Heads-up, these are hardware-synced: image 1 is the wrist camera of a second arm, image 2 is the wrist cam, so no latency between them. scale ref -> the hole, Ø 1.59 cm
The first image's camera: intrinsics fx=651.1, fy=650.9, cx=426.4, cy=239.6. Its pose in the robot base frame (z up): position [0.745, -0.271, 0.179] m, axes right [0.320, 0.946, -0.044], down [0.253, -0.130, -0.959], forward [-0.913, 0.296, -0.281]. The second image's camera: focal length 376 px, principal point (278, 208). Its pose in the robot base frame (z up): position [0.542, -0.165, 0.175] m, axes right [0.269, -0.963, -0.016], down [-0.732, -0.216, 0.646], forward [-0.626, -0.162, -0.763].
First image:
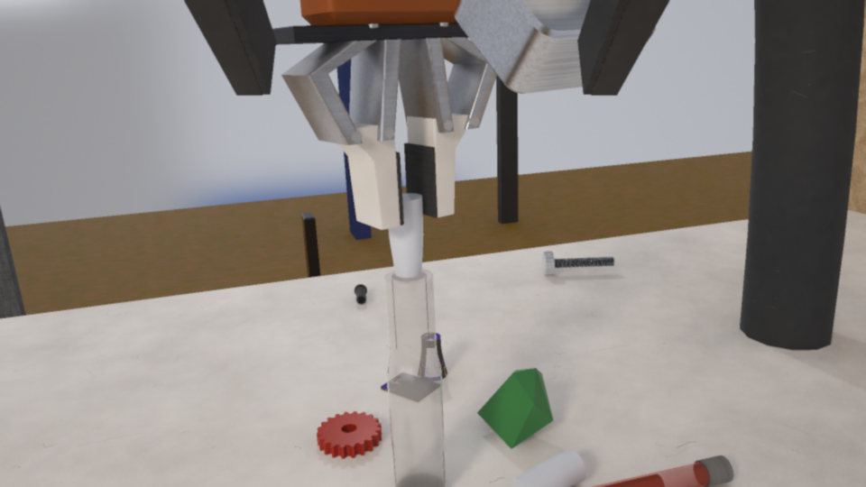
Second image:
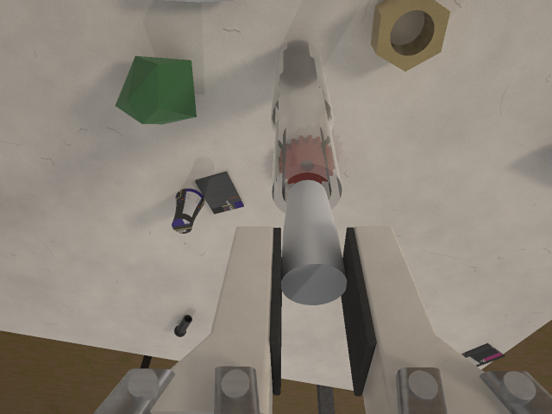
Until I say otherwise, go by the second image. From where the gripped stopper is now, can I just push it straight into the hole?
Yes. It's lined up and straight, so slide it straight in.
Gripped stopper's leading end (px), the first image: (408, 273)
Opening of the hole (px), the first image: (408, 275)
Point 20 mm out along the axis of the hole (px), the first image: (406, 234)
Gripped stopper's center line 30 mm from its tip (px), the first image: (404, 210)
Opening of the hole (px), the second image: (306, 192)
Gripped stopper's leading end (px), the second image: (307, 195)
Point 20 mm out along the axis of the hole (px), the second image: (309, 236)
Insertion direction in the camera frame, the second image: [0.02, -0.65, 0.76]
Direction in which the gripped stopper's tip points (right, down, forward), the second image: [0.01, -0.65, 0.76]
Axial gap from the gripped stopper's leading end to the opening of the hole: 1 mm
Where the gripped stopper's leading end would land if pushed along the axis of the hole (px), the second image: (306, 192)
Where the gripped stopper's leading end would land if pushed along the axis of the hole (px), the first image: (408, 275)

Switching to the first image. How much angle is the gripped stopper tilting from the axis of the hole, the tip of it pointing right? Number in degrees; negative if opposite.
0

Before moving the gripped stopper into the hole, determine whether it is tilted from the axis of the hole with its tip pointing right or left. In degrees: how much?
0°
